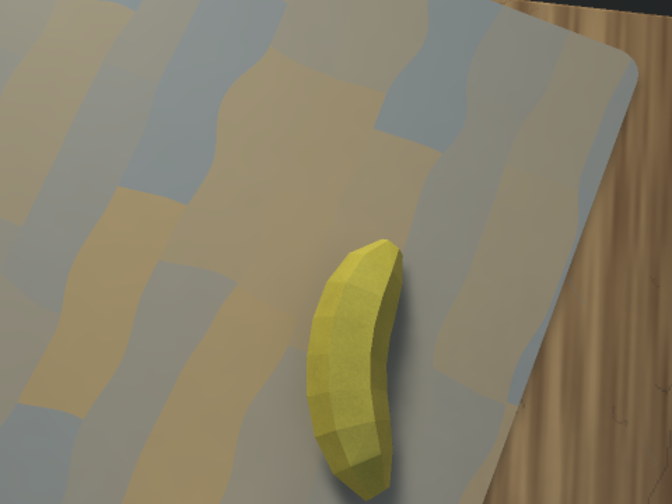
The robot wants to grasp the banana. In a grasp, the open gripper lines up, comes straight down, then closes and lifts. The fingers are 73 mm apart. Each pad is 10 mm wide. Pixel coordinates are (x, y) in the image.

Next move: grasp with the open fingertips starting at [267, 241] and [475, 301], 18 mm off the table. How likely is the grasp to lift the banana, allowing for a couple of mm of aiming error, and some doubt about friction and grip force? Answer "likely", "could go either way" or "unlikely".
could go either way
